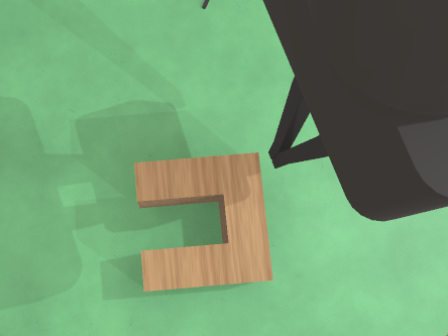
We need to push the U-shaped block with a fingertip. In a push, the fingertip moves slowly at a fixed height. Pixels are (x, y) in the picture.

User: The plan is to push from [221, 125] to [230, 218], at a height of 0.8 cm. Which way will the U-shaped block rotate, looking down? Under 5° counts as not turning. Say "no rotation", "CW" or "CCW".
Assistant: CW
